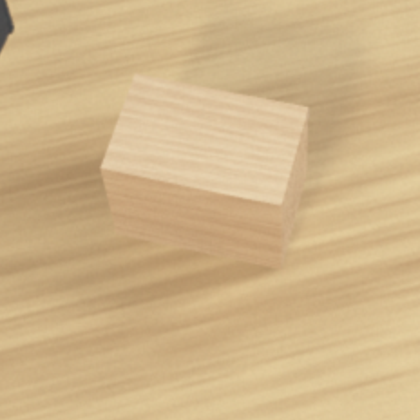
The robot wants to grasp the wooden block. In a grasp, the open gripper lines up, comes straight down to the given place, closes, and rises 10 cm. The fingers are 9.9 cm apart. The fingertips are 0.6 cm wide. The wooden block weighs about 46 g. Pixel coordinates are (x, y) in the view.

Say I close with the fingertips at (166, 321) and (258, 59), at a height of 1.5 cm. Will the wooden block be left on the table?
No.
